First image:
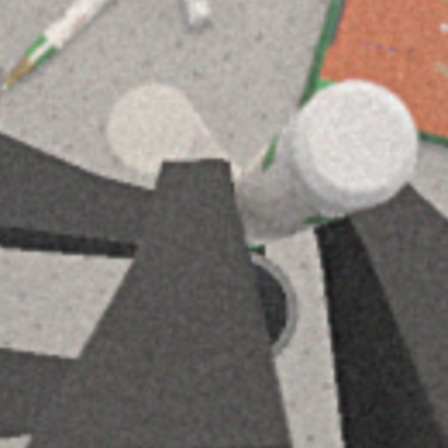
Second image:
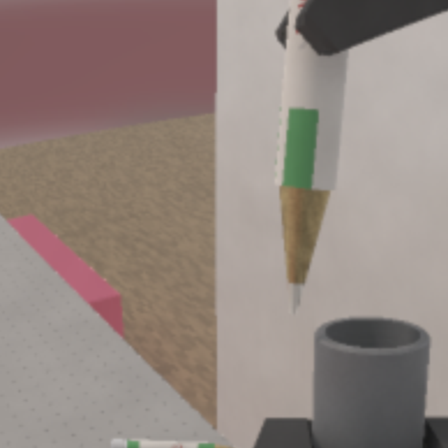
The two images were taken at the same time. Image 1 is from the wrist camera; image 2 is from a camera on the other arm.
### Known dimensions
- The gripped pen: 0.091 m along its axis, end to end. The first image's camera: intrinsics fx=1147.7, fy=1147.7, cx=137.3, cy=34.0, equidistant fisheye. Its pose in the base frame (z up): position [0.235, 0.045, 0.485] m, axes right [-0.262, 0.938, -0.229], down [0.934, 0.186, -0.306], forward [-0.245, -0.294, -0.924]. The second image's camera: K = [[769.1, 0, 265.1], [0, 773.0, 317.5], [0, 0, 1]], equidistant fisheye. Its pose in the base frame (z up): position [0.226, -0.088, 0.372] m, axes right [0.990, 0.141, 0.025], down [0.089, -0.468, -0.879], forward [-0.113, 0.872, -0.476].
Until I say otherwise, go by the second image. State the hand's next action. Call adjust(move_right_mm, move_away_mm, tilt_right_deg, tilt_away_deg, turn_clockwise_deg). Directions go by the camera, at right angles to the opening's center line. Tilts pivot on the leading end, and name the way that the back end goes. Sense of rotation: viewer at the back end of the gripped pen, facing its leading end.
adjust(12.4, 3.2, -5, -3, 0)
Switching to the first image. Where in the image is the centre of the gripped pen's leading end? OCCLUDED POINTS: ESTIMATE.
(235, 223)
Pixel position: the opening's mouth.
(237, 310)
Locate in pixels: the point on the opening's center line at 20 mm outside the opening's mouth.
(246, 298)
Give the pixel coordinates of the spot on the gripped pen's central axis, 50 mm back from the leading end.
(281, 193)
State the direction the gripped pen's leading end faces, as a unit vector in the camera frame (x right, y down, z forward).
[-0.01, 0.22, 0.97]
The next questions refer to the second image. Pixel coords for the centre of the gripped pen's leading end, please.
(293, 313)
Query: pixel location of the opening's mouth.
(372, 332)
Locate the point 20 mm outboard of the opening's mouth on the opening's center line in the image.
(377, 206)
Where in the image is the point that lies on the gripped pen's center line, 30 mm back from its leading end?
(311, 114)
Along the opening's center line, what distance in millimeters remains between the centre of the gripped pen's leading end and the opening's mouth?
4 mm
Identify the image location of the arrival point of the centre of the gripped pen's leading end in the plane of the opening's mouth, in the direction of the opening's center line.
(292, 337)
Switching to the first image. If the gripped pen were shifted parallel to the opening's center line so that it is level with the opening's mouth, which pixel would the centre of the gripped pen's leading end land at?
(234, 226)
